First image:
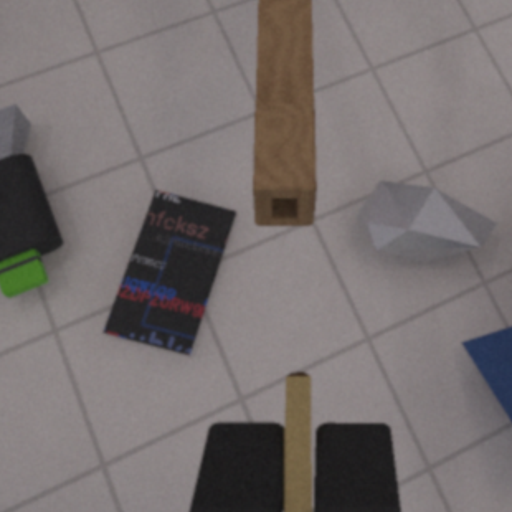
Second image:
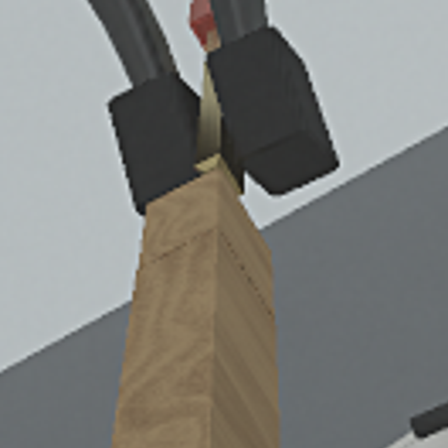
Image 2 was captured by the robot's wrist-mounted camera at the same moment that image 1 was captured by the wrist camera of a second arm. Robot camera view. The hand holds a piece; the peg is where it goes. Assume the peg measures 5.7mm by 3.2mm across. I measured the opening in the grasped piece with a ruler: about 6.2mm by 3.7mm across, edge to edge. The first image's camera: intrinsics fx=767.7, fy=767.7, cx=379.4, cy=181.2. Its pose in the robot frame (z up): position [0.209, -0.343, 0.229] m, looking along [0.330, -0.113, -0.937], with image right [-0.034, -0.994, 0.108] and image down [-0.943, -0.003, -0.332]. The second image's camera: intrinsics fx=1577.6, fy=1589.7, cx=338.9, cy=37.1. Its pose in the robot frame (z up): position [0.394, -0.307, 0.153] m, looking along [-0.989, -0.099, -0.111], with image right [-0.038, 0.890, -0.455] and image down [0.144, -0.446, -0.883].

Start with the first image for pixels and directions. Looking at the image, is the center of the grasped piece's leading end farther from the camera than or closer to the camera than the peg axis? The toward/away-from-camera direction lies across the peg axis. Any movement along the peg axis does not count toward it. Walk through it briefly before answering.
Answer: The first image: leading end at (284, 208), peg at (297, 376)
The second image: leading end at (209, 230), peg at (219, 183)
Let g be the gap along the axis, d the offset away from the first image's camera, and s the offset to the right in the first image
s ≈ -1.9 mm
In the first image it looks 22.9 mm out along the axis: 0.96 g - 0.28 d = 22.9
In the second image it looks 4.7 mm out along the axis: 0.4 g + 0.78 d + 0.48 s = 4.7
Solving: g = 22.6 mm, d = -4.4 mm
Answer: closer
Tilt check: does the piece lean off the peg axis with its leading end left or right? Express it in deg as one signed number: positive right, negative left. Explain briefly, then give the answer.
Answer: Leading end at (284, 208)
30 mm back along its center line: (284, 44)
If it were straight, that would be at (286, 44)
The difference has a component of 1.3 px left
At about 6.28 px/mm, that's 1.3 / 6.28 = 0.2 mm
Its rear end leans asin(0.2 / 30) = 0° that way
Answer: 0
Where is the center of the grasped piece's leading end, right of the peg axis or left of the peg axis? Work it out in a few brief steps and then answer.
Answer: Leading end at (284, 208), peg at (297, 376)
Gap along the axis ≈ 22.6 mm
Pushed straight on, it lands at (283, 366)
Its miss has a component of 14.6 px left
Scale that way ≈ 7.85 px/mm
Offset = 14.6 / 7.85 = 1.9 mm
Answer: left
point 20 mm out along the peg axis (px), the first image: (297, 239)
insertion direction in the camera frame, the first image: [0.05, 0.86, -0.50]
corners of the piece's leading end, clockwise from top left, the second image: (143, 204), (220, 165), (274, 255), (199, 293)
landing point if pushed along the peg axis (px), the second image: (215, 144)
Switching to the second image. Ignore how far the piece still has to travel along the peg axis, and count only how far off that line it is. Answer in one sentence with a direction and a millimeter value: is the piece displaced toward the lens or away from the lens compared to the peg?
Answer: It is displaced 4.7 mm toward the lens.
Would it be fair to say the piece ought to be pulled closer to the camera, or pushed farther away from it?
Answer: pushed
